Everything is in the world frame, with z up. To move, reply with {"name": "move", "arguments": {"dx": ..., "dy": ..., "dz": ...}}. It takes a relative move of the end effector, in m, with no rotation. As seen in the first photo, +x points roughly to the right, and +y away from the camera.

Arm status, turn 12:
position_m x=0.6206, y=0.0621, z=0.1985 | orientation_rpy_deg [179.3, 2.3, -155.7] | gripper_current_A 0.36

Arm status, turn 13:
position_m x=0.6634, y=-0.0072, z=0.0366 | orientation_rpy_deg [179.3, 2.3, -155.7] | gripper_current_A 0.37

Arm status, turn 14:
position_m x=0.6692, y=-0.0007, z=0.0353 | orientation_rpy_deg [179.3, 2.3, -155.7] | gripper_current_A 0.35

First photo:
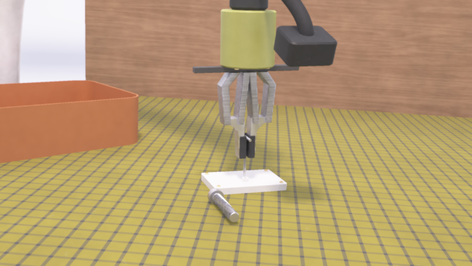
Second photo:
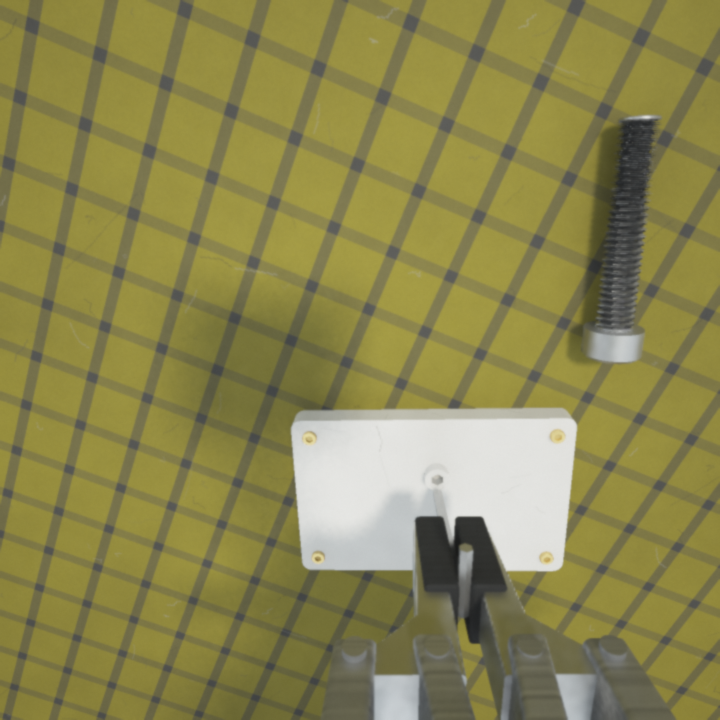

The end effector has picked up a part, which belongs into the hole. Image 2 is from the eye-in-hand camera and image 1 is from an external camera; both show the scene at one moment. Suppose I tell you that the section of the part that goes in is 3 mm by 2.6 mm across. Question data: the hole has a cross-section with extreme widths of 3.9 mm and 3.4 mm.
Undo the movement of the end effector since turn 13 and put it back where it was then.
{"name": "move", "arguments": {"dx": -0.0058, "dy": -0.0065, "dz": 0.0013}}

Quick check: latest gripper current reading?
0.35 A
